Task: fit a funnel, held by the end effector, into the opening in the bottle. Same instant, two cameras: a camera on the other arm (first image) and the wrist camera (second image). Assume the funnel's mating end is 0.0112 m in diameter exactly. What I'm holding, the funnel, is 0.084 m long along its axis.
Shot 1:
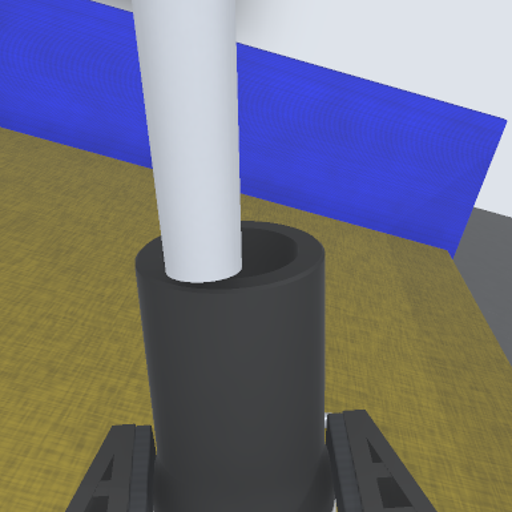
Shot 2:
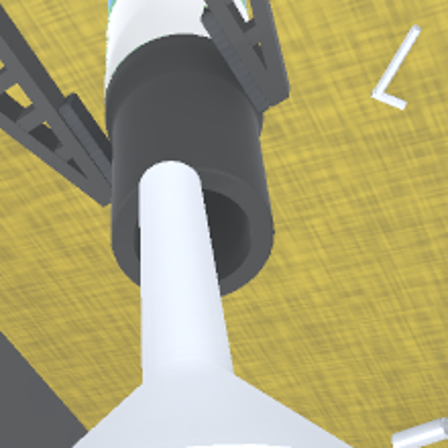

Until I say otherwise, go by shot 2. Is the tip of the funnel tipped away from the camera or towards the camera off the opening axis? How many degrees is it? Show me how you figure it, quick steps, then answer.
Tip at (170, 187)
30 mm back along its center line: (183, 325)
If it were straight, that would be at (176, 318)
The difference has a component of 7.9 px away from the camera
At about 6.15 px/mm, that's 7.9 / 6.15 = 1.3 mm
Its tail end leans asin(1.3 / 30) = 2° that way, so its tip points towards the camera
Answer: 2° towards
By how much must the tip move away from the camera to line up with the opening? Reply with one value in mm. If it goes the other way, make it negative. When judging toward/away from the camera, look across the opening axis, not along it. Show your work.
Shot 2: tip at (170, 187), opening at (192, 239)
Shot 1: tip at (203, 268), opening at (229, 251)
Let g be the gap along the axis, d the offset away from shot 2's camera, and s the offset to the right in shot 2
s ≈ -2.9 mm
In shot 2 it looks -7.7 mm out along the axis: 0.58 g + 0.81 d + 0.01 s = -7.7
In shot 1 it looks -1.9 mm out along the axis: 0.93 g + 0.31 d + 0.19 s = -1.9
Solving: g = 2.2 mm, d = -11.1 mm
Answer: 11.1
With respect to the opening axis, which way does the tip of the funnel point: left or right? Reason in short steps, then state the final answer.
Tip at (170, 187)
30 mm back along its center line: (183, 325)
If it were straight, that would be at (176, 318)
The difference has a component of 6.7 px right
At about 7.98 px/mm, that's 6.7 / 7.98 = 0.8 mm
Its tail end leans asin(0.8 / 30) = 2° that way, so its tip points left
Answer: left
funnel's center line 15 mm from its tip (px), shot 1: (194, 139)
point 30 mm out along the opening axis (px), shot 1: (215, 5)
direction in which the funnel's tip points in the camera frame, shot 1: [0.04, 0.92, 0.40]
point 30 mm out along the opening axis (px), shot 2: (201, 370)
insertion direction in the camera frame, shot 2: [-0.05, -0.66, 0.75]
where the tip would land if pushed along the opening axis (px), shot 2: (169, 178)
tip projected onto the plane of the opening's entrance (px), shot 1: (205, 286)
